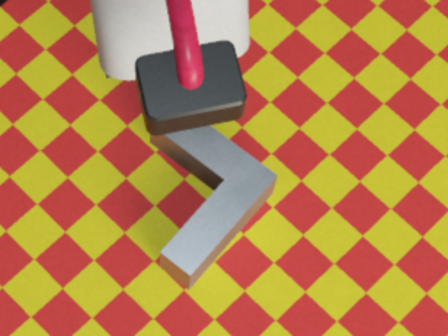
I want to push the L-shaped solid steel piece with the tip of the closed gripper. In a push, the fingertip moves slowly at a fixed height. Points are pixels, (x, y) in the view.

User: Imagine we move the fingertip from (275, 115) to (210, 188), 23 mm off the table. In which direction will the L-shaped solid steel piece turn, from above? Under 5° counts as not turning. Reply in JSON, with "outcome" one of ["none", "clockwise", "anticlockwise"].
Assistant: {"outcome": "none"}
